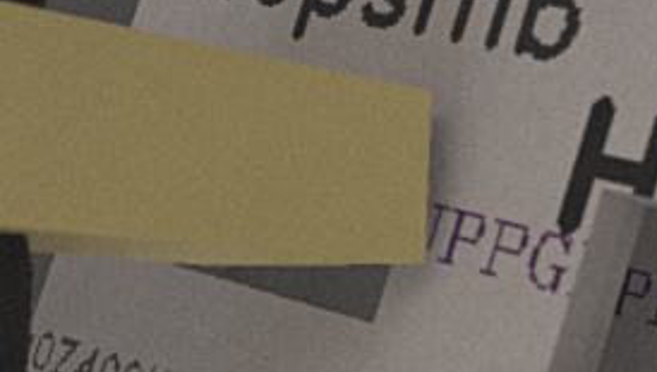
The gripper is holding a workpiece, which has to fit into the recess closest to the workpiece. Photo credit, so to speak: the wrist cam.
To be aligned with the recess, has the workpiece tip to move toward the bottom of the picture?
yes
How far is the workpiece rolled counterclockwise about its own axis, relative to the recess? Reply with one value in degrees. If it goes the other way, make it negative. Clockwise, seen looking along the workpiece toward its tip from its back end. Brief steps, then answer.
Across its tip, its midline runs from [321, 258] to [328, 104]
Matched to the recess, that would run from [309, 257] to [340, 105]
So it's rolled about 12° counterclockwise
Answer: 12
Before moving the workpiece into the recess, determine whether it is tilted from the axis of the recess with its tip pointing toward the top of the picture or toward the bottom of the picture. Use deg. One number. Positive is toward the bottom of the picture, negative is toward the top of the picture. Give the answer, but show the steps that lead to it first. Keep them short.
Tip at [324, 181]
20 mm back along its center line: [43, 143]
If it were straight, that would be at [54, 91]
The difference has a component of 52.7 px toward the bottom of the picture
At about 18.64 px/mm, that's 52.7 / 18.64 = 2.8 mm
Its back end leans asin(2.8 / 20) = 8° that way, so its tip points toward the top of the picture
Answer: -8
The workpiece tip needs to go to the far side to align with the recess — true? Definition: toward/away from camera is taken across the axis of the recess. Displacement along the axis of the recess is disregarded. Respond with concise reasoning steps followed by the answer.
Tip at [324, 181], recess at [295, 207]
Gap along the axis ≈ 1.9 mm
Pushed straight in, it lands at [346, 188]
Its miss has a component of 41.7 px to the near side
Scale that way ≈ 11.33 px/mm
Offset = 41.7 / 11.33 = 3.7 mm
Answer: yes
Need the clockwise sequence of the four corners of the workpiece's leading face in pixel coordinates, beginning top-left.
[231, 110], [431, 98], [424, 257], [224, 259]
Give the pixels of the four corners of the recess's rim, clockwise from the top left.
[224, 99], [428, 147], [373, 323], [170, 264]
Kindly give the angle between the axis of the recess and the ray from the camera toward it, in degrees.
47
